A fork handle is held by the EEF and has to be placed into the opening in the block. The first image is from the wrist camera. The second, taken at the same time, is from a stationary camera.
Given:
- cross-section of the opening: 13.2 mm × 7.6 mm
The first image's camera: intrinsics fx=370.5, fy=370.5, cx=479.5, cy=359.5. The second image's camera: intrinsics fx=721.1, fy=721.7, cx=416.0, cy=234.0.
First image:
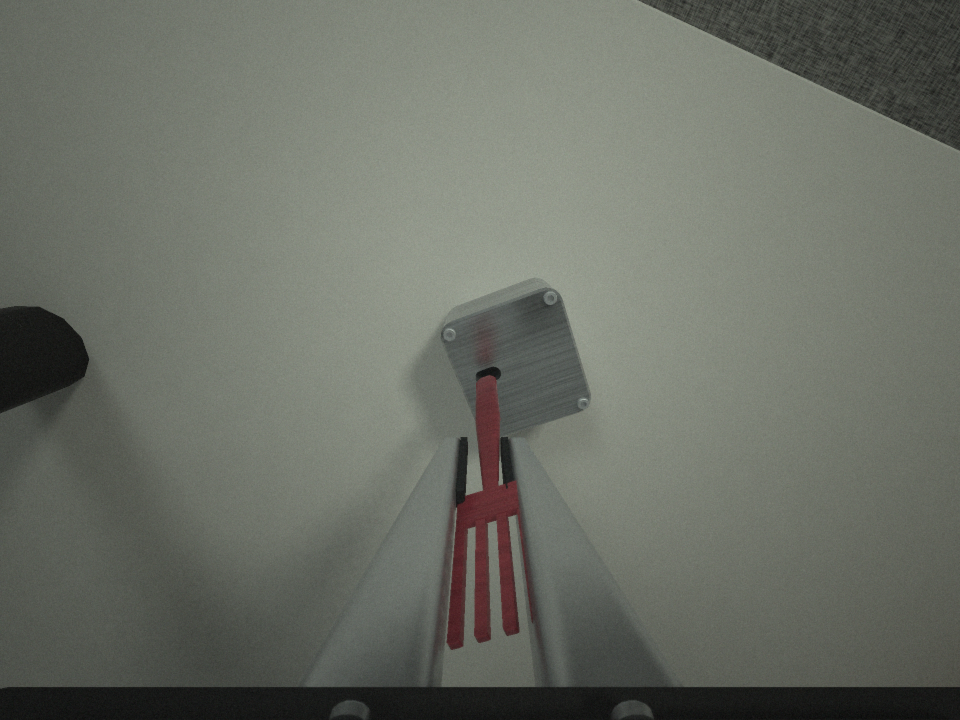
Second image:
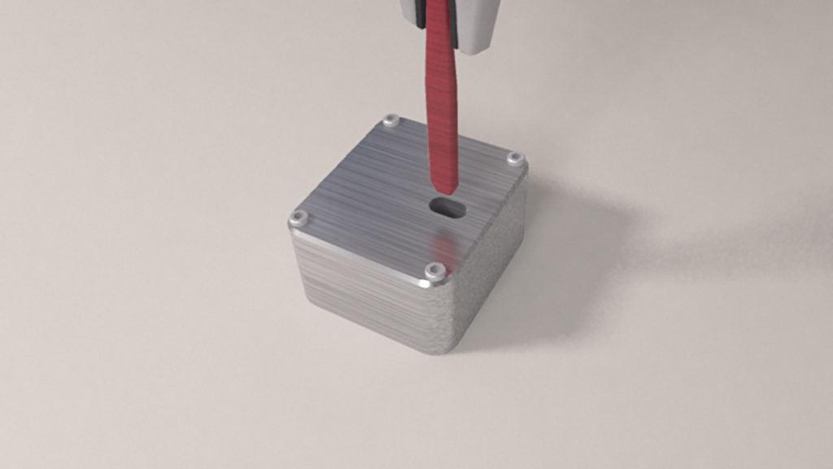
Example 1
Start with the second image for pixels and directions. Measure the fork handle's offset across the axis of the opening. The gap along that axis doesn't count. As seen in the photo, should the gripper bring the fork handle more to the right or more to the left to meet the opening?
It should bring it more to the right.
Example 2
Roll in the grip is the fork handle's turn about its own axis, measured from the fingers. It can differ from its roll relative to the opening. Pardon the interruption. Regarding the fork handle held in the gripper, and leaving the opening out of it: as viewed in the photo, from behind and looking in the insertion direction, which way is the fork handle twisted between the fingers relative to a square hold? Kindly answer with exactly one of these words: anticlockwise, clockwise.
anticlockwise
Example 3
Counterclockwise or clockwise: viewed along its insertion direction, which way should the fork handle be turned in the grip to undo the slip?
It should be turned clockwise in the grip.
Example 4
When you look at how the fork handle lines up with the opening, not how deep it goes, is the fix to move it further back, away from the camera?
Yes
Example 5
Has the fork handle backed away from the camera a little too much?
No
